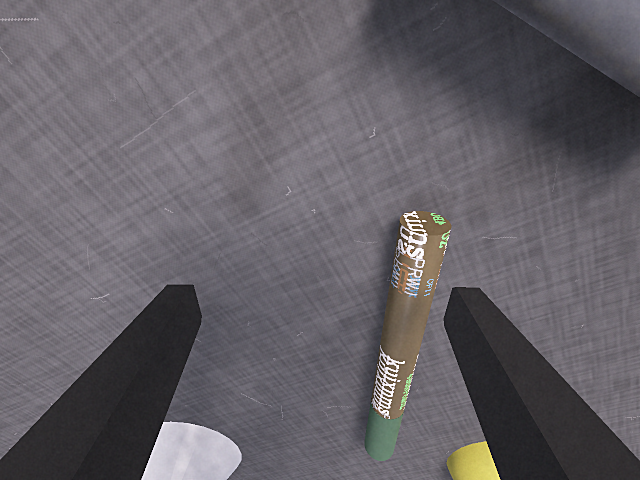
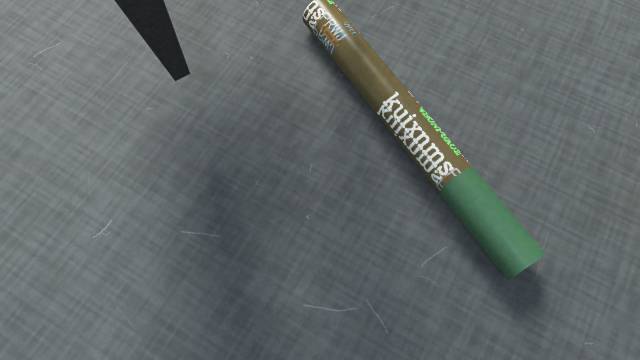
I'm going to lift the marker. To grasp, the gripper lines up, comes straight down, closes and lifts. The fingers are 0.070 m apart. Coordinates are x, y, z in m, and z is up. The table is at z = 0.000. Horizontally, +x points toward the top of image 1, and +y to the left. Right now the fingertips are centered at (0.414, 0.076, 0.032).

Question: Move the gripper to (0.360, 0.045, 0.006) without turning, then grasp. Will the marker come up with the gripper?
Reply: Yes

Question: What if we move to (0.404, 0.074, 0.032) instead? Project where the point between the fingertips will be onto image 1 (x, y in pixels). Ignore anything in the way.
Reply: (326, 329)

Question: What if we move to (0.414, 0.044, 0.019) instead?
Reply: (423, 275)

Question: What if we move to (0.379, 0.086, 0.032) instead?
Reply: (291, 380)

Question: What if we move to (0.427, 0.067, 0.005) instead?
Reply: (350, 217)
